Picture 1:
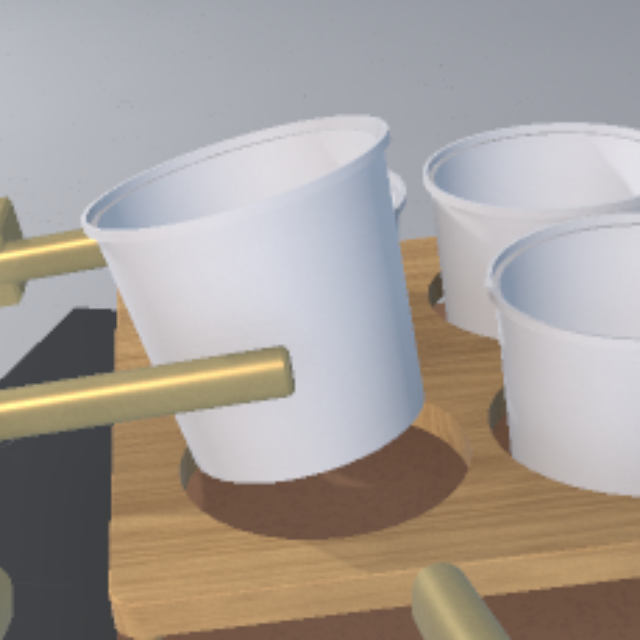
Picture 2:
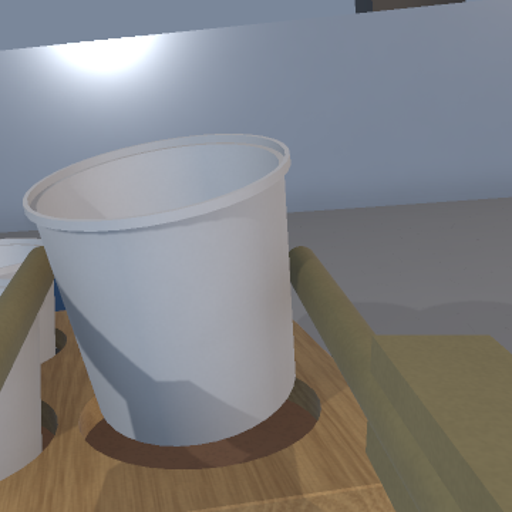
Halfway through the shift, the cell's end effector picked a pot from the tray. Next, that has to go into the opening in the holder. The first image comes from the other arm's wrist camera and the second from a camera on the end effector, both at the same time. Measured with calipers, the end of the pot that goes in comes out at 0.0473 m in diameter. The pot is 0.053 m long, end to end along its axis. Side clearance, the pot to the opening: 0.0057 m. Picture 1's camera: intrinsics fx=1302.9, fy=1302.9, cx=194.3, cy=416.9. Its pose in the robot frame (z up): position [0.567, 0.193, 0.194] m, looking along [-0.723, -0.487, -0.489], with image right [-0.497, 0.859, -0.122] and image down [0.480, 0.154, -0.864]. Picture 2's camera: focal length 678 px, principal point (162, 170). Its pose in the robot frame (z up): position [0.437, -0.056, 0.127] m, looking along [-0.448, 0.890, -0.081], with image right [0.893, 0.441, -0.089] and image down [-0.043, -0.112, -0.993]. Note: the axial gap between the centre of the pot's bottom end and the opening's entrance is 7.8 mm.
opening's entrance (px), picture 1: (323, 455)
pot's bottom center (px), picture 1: (307, 422)
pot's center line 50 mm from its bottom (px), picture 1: (236, 185)
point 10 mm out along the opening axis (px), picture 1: (319, 412)
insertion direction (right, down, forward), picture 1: [0.12, 0.86, 0.49]
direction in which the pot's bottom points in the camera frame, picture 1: [0.30, 0.88, 0.37]
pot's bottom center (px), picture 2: (196, 379)
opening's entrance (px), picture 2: (198, 406)
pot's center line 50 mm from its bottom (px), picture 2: (157, 183)
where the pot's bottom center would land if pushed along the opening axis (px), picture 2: (198, 411)
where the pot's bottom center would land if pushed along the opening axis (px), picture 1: (310, 456)
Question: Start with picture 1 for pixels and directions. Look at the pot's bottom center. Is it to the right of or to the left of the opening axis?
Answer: left
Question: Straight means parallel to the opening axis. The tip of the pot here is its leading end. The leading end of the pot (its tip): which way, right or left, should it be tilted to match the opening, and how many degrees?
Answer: Left, 10°
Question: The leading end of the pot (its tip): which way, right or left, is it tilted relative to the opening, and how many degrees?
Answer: Right, 10°
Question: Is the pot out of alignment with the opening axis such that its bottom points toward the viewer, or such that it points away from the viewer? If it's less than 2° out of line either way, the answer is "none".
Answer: toward
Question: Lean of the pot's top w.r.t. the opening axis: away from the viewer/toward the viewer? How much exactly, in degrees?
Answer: away, 6°
